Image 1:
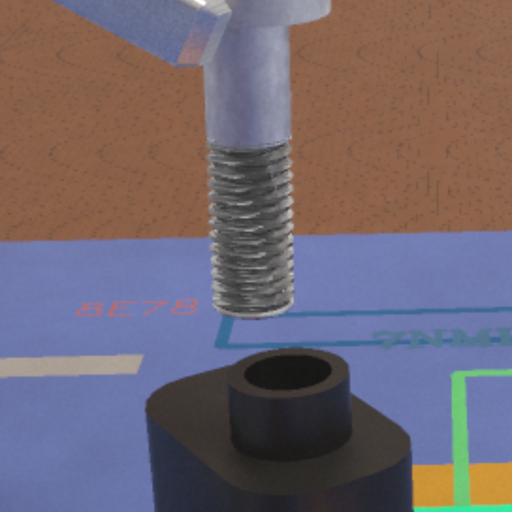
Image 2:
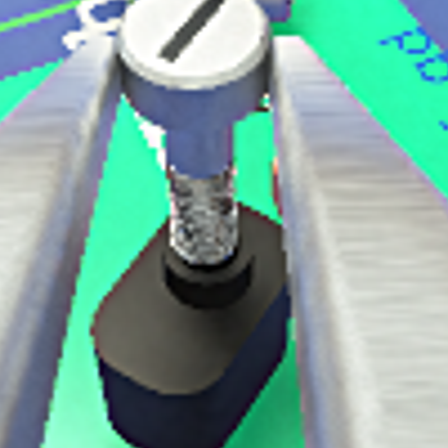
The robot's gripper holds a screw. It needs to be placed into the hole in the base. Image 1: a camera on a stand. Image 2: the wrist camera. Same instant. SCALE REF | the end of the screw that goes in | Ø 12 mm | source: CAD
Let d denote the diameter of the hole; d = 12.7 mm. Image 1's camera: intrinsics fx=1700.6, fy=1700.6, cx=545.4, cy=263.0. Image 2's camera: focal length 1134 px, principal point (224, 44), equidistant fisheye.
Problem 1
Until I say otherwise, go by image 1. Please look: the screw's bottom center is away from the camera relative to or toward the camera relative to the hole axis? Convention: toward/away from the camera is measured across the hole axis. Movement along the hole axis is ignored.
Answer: Away
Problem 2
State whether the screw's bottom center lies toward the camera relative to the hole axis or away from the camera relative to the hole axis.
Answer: Away
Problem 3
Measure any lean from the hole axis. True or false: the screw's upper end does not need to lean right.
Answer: true
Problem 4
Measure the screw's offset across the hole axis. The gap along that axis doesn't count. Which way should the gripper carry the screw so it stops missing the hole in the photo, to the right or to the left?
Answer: It should carry it to the right.
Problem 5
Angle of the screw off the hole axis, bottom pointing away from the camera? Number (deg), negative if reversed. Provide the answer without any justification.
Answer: 0
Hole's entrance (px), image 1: (288, 372)
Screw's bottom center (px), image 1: (253, 305)
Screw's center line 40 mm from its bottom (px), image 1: (245, 32)
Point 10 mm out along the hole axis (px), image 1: (284, 308)
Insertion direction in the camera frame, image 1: [0.00, 0.93, 0.36]
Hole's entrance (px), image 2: (207, 244)
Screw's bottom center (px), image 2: (205, 239)
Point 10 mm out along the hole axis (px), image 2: (206, 214)
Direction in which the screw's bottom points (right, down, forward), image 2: [0.02, 0.71, 0.71]
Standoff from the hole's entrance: 9.5 mm
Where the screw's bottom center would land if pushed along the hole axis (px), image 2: (205, 267)
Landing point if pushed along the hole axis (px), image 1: (257, 365)
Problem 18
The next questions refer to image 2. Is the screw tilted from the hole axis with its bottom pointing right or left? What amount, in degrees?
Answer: Right, 1 deg
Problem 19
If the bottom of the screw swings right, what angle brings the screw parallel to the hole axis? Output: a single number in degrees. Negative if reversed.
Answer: -1
